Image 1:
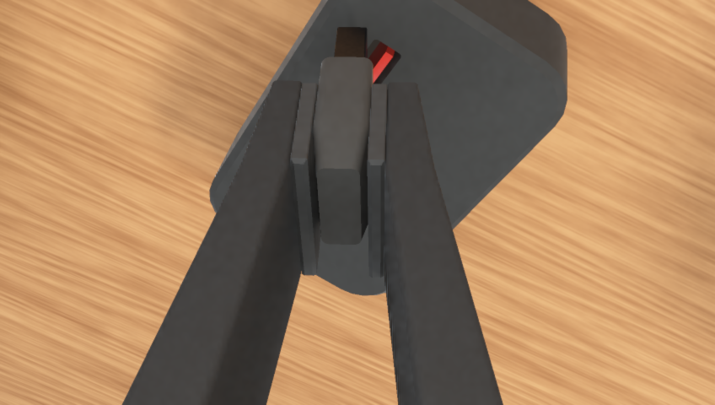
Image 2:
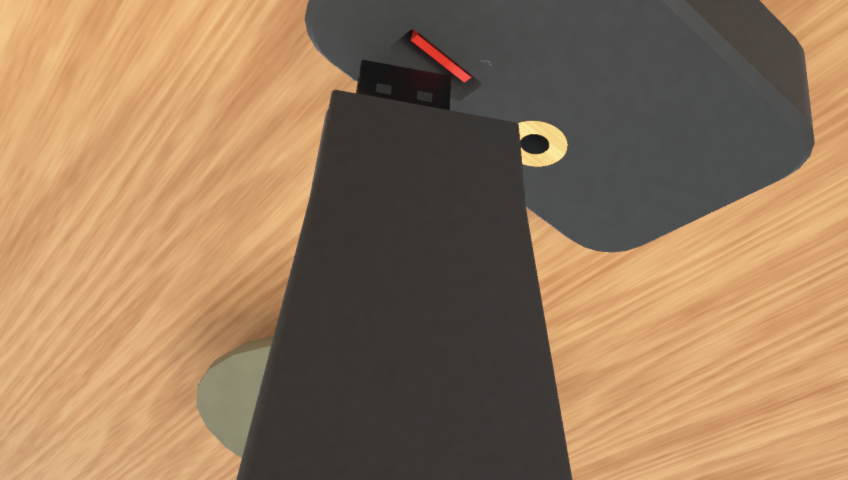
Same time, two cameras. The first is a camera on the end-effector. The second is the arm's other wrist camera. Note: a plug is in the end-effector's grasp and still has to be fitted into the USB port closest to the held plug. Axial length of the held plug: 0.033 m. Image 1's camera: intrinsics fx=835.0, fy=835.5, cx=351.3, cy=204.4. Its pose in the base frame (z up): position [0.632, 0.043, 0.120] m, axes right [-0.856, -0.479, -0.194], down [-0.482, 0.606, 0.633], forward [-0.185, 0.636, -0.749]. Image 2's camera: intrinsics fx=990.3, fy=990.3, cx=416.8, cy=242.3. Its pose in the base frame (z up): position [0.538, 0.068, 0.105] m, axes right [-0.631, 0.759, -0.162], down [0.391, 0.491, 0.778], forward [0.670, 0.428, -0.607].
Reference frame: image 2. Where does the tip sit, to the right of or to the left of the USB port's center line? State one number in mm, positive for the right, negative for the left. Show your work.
Tip at x=403, y=80, USB port at x=435, y=66
Gap along the axis ≈ 1.8 mm
Pushed straight in, it lands at x=406, y=71
Its miss has a component of 27.8 px to the left
Scale that way ≈ 7.55 px/mm
Offset = 27.8 / 7.55 = 3.7 mm
Answer: -3.7

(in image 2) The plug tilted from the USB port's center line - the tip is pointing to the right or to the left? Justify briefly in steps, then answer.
Tip at x=403, y=80
10 mm back along its center line: x=398, y=127
If it were straight, that would be at x=390, y=134
The difference has a component of 6.8 px to the right
At about 7.97 px/mm, that's 6.8 / 7.97 = 0.9 mm
Its tail end leans asin(0.9 / 10) = 5° that way, so its tip points to the left
Answer: left

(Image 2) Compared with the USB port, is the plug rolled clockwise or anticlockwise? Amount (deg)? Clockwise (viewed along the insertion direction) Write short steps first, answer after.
Across its tip, its midline runs from x=359, y=72 to x=448, y=88
Matched to the USB port, that would run from x=369, y=53 to x=437, y=105
So it's rolled about 31° anticlockwise
Answer: anticlockwise, 31°

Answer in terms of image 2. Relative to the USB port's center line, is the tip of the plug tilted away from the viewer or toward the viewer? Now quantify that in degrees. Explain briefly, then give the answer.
If it were straight, the plug would be seen about 44° from end-on
It's seen about 36° from end-on
Its tail end leans 44 - 36 = 8° toward the viewer, so its tip points away from the viewer
Answer: away, 8°

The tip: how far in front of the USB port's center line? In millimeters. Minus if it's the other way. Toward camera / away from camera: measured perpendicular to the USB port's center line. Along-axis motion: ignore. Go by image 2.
-2.0

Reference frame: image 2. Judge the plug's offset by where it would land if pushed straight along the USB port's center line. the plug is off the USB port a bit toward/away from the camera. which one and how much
away, 2.0 mm

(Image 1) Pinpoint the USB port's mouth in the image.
x=368, y=75

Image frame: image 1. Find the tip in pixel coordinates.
x=353, y=59

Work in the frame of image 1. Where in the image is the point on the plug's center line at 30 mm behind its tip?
x=341, y=194

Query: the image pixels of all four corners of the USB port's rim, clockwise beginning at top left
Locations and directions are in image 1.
x=375, y=37, x=402, y=55, x=361, y=109, x=335, y=93

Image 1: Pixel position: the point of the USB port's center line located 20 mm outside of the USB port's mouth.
x=342, y=148

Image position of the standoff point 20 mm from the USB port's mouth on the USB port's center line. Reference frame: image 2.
x=410, y=178

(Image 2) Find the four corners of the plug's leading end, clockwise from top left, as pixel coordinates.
x=361, y=58, x=451, y=74, x=444, y=102, x=356, y=85

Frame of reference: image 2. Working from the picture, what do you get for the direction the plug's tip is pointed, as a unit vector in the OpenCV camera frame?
[0.05, -0.71, 0.71]

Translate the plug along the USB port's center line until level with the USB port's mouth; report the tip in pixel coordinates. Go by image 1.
x=355, y=53
